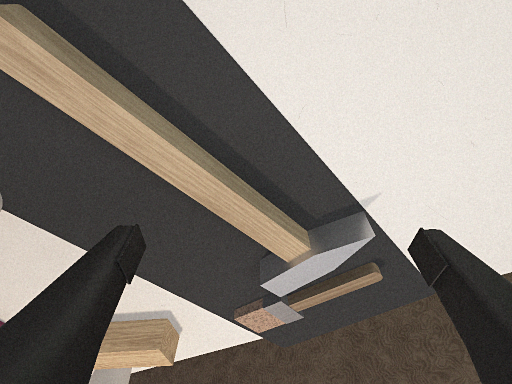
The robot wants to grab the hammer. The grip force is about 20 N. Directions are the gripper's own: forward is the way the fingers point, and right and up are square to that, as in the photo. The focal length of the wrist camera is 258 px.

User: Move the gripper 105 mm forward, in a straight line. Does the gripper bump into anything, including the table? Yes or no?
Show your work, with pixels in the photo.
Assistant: Path of the gripper's tip: (278, 237) to (268, 124)
Height above the table: 99 mm to -5 mm
After 79 mm, a finger hits the hammer at (176, 148).
Answer: Yes

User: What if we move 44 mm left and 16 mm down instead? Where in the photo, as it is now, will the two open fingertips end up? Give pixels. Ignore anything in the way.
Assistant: (46, 260) and (294, 262)

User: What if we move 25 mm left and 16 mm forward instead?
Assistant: (98, 206) and (338, 209)

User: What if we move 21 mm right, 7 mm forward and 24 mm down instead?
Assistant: (206, 261) and (429, 264)
